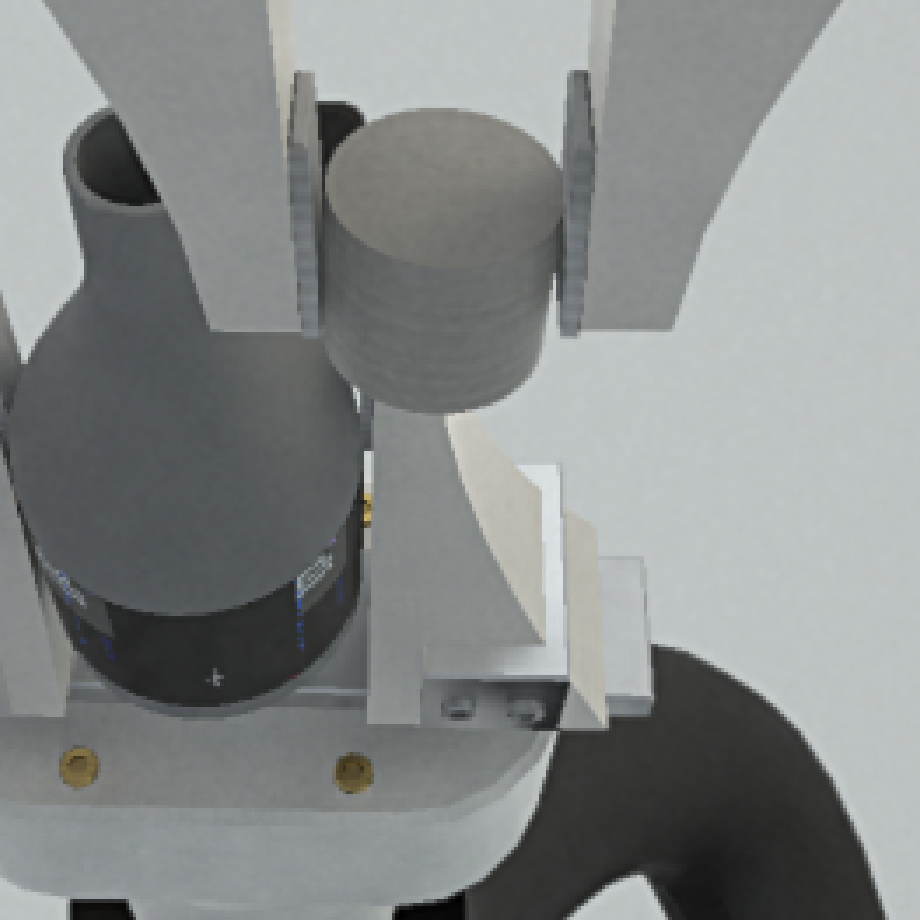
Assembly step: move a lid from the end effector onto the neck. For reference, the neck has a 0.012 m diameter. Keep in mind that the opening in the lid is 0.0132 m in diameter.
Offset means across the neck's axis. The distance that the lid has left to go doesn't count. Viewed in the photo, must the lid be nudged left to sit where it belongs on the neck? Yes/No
Yes
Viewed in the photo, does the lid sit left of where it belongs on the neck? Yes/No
No
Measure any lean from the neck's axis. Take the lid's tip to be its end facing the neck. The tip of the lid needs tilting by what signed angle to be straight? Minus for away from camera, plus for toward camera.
-10°
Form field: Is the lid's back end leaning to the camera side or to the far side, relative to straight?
The back end leans 10° to the far side.
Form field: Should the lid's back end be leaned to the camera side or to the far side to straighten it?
The back end should be leaned 10° to the camera side.
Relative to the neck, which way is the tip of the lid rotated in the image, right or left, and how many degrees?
Left, 2 degrees
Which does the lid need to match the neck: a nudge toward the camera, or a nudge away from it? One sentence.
It needs a nudge away from the camera.
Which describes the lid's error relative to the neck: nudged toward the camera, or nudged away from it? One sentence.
It's nudged toward the camera.
